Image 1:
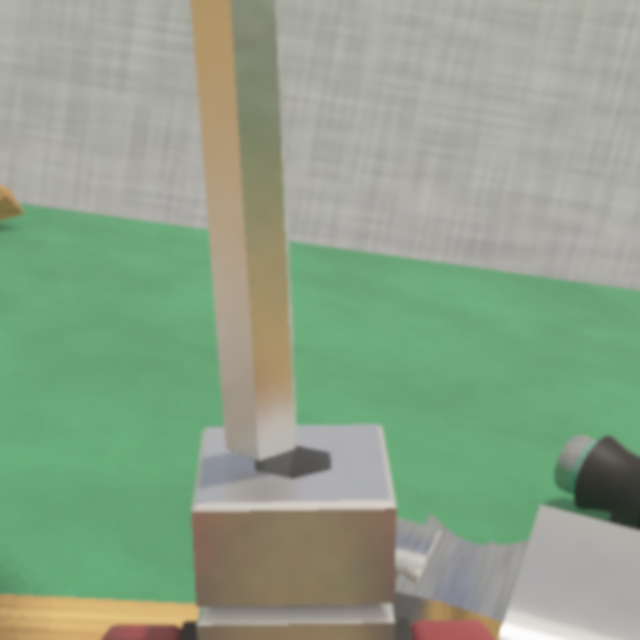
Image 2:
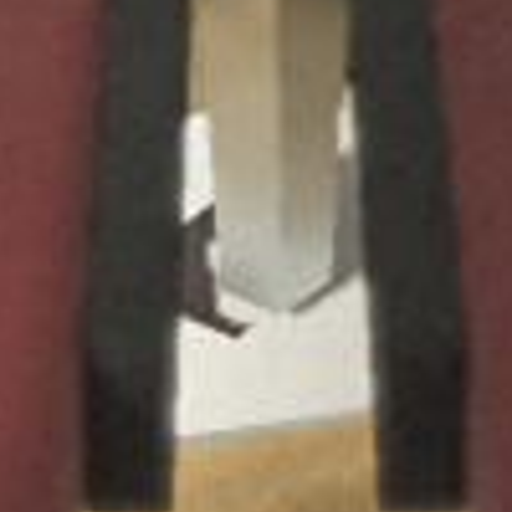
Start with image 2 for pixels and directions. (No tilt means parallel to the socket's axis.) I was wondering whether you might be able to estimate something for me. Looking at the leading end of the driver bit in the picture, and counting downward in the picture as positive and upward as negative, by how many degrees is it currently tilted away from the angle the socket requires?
+11°
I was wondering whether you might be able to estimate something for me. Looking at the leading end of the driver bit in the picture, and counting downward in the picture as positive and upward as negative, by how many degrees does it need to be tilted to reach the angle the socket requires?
-11°
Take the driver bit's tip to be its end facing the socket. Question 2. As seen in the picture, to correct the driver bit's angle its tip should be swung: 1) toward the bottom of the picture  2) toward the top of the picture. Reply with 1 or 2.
2
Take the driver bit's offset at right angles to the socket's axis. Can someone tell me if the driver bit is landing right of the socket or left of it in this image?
It's landing right of it.
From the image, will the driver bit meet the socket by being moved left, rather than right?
Yes
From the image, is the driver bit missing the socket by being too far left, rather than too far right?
No
